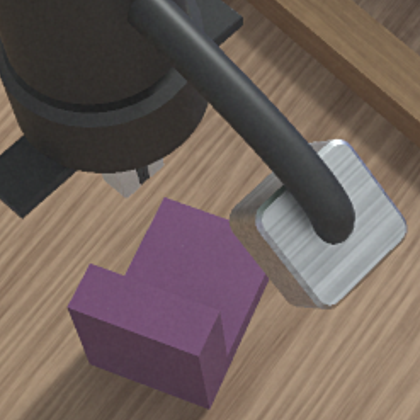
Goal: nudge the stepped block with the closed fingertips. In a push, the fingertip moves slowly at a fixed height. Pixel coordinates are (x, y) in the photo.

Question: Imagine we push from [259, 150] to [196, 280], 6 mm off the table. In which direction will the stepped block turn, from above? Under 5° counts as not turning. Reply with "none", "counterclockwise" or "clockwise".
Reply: none
